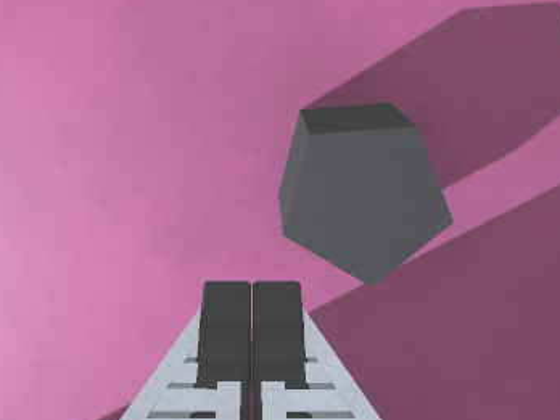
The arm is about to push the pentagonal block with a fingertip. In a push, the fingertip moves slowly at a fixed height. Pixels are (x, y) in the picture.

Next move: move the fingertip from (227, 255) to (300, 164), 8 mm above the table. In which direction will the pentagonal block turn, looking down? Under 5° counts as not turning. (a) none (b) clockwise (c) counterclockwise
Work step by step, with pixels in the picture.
In the picture, it goes mostly up.
The center of mass is at (357, 182). Projected to the push's height, it's at (352, 174).
The push's line passes left of the center of mass.
Pushing up, left of the center of mass, turns it clockwise.
Answer: b
